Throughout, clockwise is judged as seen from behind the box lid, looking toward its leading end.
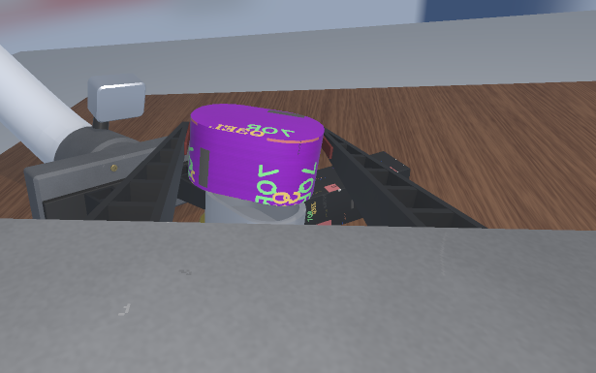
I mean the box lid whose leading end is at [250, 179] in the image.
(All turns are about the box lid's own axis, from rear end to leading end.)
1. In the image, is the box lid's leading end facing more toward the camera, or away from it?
away
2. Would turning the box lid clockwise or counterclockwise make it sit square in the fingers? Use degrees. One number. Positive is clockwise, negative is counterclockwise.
-18.2
